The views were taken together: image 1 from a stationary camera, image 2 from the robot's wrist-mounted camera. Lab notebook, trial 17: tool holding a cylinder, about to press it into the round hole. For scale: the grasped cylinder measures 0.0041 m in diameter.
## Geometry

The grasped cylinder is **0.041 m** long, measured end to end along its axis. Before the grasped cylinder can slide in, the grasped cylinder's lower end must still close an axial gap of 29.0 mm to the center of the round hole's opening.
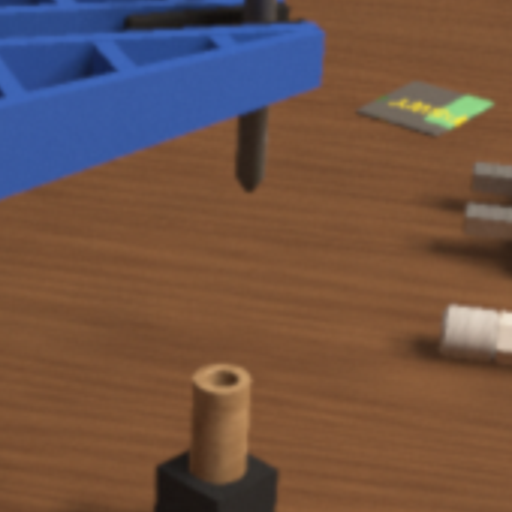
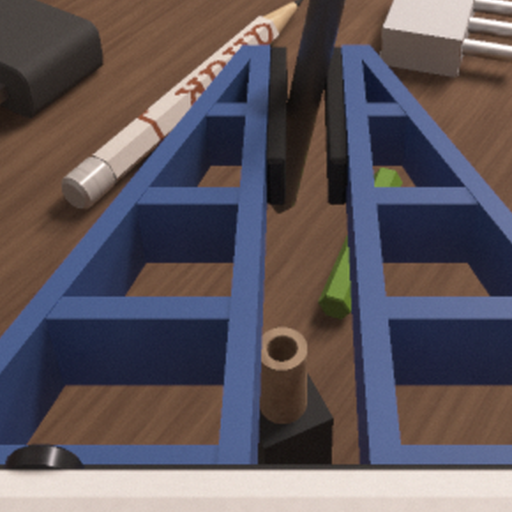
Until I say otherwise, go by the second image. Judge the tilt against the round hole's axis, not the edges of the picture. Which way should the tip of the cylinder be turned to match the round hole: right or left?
Right
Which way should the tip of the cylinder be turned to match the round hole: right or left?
Right
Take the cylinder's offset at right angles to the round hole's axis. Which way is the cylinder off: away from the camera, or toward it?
away
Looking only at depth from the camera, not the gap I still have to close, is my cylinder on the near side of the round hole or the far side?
It's on the far side.
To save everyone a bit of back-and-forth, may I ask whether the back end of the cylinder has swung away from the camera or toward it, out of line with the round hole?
Toward
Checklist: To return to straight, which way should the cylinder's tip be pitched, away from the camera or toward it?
The tip should be pitched 4.4° toward the camera.
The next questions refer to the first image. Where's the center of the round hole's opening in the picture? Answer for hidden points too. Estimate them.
(222, 378)
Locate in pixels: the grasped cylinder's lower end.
(248, 190)
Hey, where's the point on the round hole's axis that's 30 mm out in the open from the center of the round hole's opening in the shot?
(232, 186)
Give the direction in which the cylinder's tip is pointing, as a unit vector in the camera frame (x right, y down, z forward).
[-0.01, 0.76, 0.65]
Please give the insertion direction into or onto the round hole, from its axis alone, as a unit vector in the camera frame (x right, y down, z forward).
[-0.02, 0.86, 0.50]
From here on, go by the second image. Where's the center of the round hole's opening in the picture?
(281, 348)
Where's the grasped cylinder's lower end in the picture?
(279, 210)
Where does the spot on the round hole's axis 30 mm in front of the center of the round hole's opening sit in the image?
(279, 217)
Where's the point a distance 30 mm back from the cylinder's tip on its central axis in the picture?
(316, 49)
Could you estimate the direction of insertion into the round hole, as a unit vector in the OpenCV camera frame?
[0.00, 0.78, 0.62]
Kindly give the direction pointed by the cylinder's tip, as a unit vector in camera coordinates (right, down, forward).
[-0.16, 0.73, 0.67]
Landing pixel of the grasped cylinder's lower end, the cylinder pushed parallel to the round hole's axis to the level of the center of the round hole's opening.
(281, 335)
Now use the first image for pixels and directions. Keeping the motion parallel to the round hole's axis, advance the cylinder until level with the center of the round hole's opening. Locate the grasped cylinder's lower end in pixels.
(237, 375)
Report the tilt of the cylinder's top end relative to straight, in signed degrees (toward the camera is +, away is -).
+10.3°
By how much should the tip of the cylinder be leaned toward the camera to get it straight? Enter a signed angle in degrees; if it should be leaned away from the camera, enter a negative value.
10.3°
